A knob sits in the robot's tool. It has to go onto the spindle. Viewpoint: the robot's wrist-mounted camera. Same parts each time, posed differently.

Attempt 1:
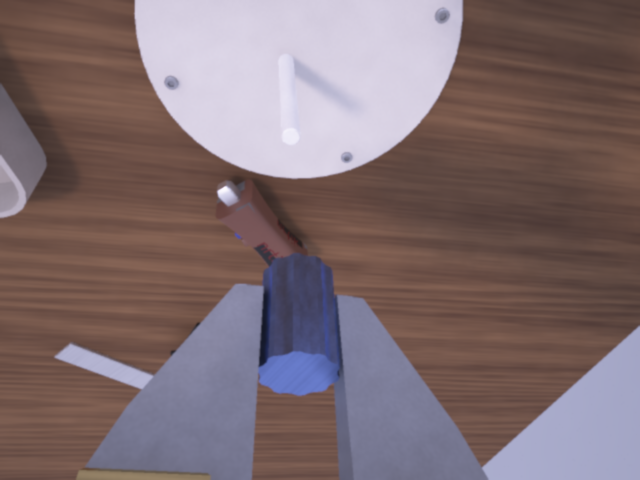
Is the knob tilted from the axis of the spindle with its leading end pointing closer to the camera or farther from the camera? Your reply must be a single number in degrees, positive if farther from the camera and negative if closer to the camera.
1

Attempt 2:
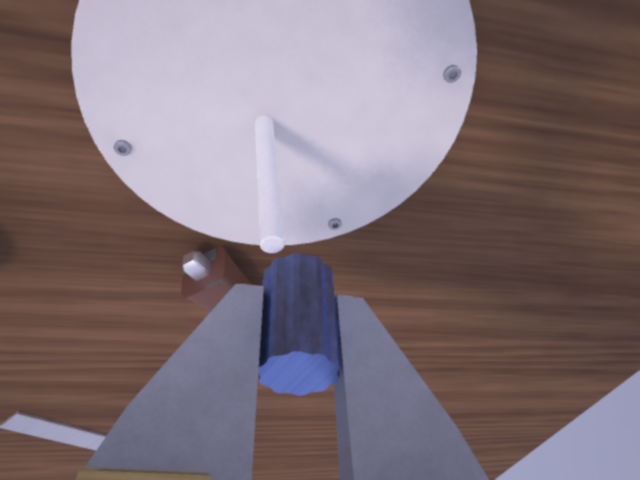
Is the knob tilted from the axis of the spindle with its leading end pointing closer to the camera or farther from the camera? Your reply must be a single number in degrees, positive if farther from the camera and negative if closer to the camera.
1

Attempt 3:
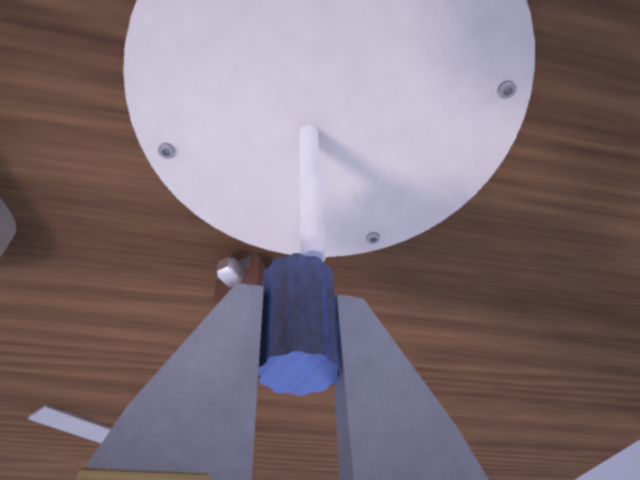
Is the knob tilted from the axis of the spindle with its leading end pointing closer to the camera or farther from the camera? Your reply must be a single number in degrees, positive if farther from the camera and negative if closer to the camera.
0

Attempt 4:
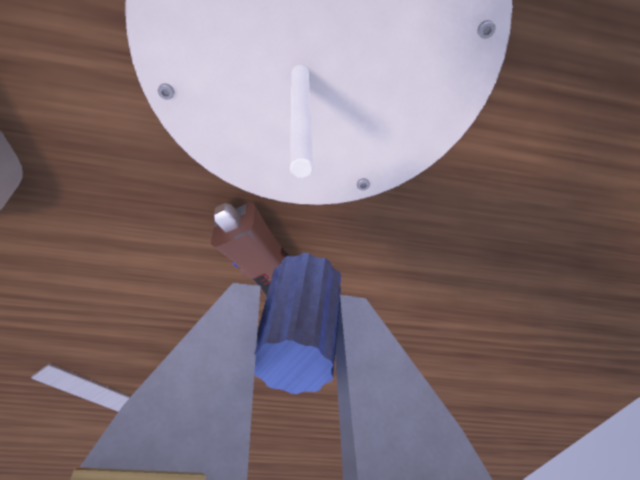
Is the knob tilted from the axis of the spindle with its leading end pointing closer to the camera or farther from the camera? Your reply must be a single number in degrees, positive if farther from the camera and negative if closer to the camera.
6

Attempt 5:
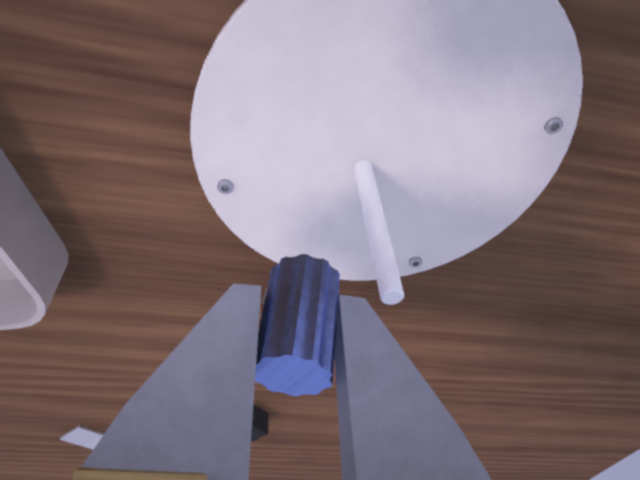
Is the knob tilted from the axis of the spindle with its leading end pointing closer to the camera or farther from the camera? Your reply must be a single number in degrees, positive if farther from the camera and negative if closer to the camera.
-1

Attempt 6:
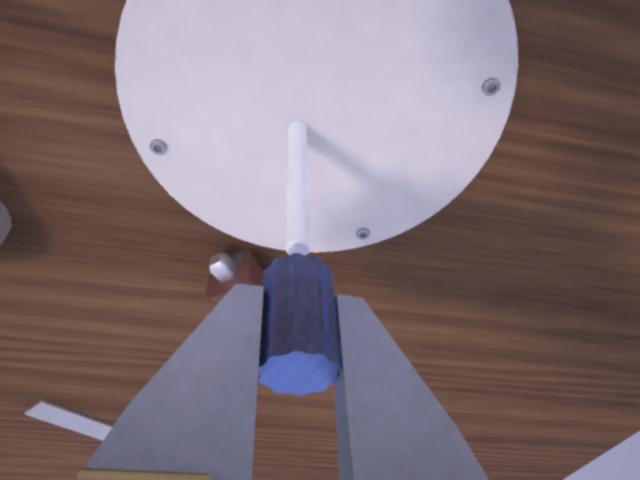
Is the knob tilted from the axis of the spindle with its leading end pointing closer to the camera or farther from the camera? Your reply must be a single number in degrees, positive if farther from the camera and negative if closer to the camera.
0

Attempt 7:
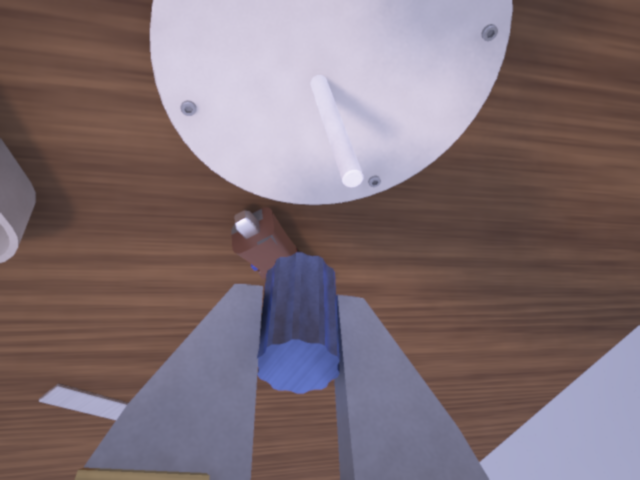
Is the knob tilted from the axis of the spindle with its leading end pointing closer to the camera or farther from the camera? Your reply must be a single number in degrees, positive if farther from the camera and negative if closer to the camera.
10
